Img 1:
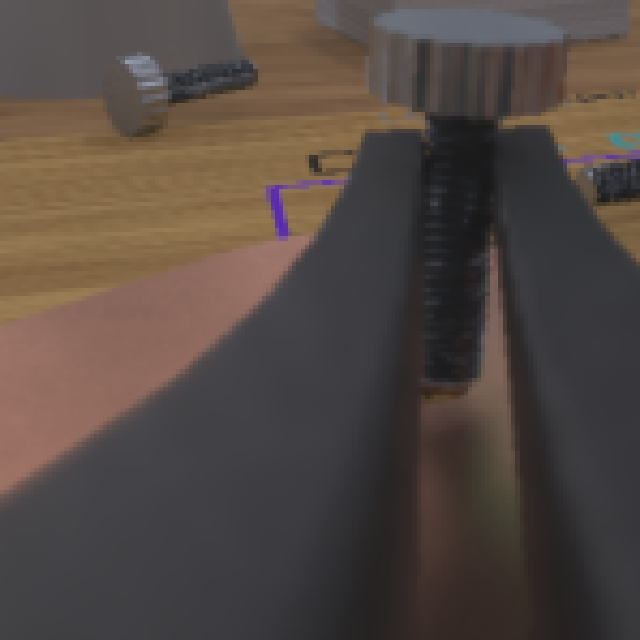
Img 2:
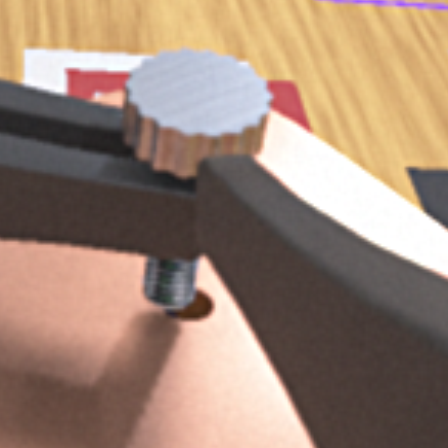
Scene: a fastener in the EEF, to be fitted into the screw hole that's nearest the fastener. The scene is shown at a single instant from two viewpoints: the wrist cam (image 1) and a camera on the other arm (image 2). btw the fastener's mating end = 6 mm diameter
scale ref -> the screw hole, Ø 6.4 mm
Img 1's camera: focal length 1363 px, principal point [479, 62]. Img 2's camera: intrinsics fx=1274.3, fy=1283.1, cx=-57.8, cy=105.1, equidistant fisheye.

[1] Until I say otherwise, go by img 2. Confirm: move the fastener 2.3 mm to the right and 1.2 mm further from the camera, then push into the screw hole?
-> Not yet. Swing the fastener's top 6 degrees further from the camera, pivoting on its tip. Then make that move, and slide it straight in.
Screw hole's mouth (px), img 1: [429, 386]
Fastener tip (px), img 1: [444, 373]
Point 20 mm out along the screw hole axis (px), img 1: [420, 139]
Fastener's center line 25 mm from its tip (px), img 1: [468, 53]
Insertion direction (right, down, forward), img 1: [0.03, 0.98, 0.21]
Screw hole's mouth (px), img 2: [186, 303]
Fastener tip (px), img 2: [167, 291]
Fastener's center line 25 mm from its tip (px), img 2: [196, 107]
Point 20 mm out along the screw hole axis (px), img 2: [212, 151]
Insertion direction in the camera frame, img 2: [-0.02, 0.86, 0.51]
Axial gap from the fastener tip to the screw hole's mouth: 2.1 mm
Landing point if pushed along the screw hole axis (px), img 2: [165, 306]
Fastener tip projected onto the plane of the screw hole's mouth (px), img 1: [445, 399]
